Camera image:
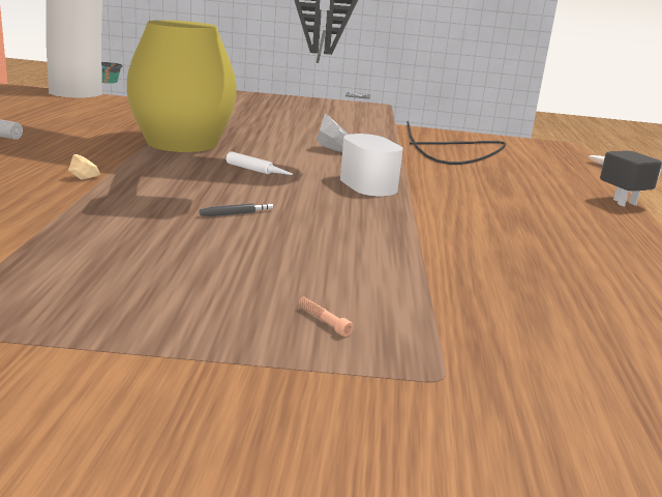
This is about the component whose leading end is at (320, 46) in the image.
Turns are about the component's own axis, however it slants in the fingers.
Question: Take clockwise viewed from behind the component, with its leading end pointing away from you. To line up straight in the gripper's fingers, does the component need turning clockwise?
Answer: yes
